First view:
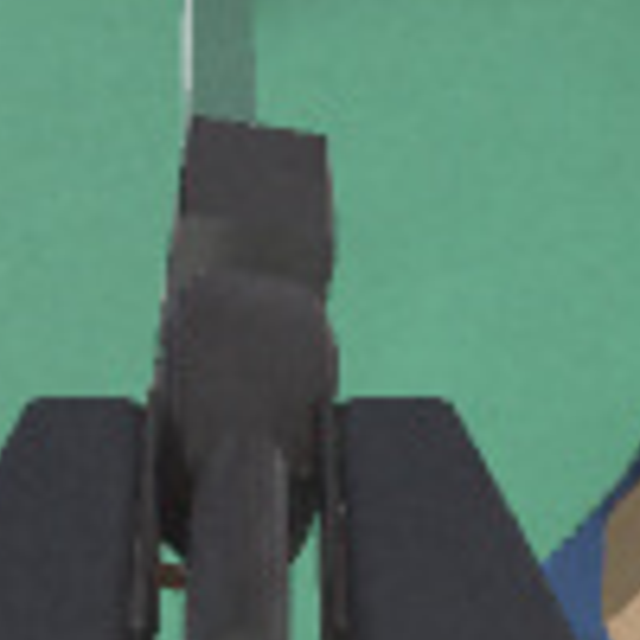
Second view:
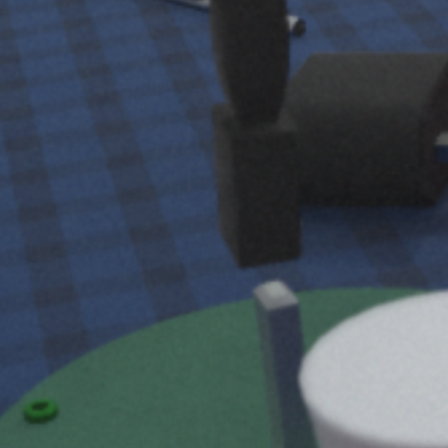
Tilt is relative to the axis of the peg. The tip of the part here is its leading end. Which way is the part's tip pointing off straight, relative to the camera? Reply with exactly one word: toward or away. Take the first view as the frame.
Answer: away
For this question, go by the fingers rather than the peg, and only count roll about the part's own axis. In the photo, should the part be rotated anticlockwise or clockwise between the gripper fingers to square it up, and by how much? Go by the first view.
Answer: It should be rotated 8.8° anticlockwise between the fingers.
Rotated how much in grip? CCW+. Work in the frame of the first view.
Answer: -8.8°
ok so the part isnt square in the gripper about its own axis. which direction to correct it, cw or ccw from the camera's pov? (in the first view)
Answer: ccw
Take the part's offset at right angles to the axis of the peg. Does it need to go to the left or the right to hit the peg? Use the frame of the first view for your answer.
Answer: left
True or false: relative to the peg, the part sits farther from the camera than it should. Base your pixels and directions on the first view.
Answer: False
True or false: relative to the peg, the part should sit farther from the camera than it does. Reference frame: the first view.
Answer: True
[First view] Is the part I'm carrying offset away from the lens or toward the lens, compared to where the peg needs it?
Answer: It's offset toward the lens.
